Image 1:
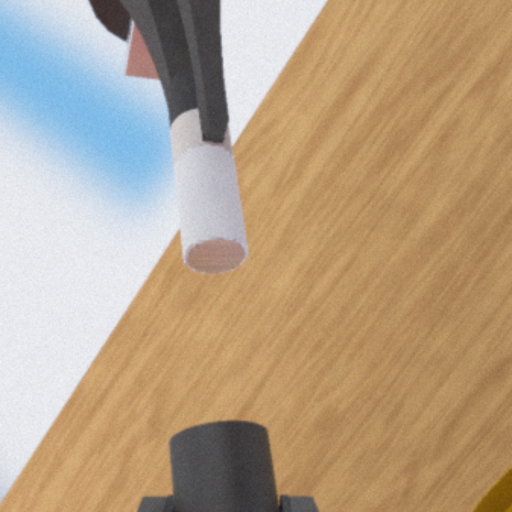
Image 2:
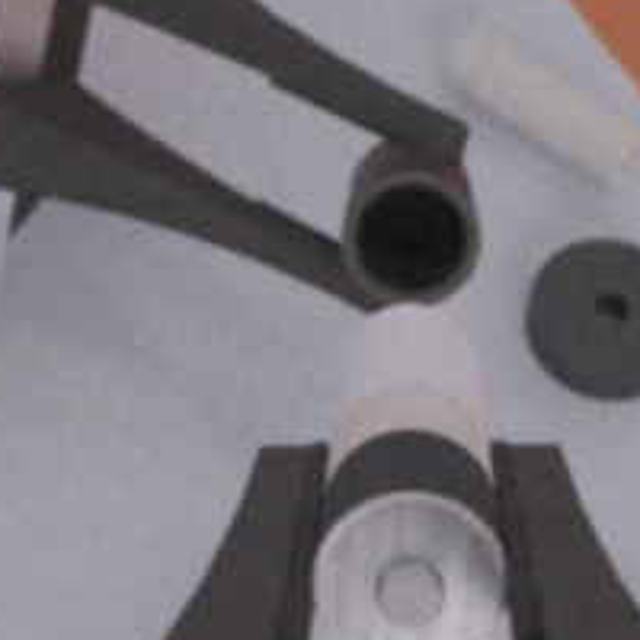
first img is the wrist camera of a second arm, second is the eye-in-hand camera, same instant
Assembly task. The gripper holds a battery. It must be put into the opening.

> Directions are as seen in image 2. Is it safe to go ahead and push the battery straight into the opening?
Not yet. Move the battery 4 mm up in the image. Then guide it straight in.
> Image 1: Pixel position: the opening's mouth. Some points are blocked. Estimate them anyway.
(218, 438)
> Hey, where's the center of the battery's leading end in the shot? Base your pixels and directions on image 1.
(216, 257)
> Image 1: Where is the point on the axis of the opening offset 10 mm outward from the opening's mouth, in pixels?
(213, 390)
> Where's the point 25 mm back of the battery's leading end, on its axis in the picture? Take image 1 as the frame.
(204, 168)
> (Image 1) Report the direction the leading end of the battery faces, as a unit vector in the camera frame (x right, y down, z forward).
[0.11, 0.89, -0.44]
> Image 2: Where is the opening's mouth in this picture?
(411, 240)
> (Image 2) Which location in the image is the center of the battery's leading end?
(409, 368)
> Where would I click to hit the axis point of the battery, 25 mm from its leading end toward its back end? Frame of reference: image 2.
(409, 457)
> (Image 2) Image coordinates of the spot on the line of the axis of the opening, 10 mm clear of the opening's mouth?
(411, 258)
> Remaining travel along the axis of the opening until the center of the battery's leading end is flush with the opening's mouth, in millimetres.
42 mm
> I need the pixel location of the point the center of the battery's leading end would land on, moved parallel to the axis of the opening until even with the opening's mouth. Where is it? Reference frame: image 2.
(408, 269)
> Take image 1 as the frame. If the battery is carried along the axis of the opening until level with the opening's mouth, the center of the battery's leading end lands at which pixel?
(239, 437)
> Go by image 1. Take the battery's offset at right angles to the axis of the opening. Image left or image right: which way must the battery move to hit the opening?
Image left
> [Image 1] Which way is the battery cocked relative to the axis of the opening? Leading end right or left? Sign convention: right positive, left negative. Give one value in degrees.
0
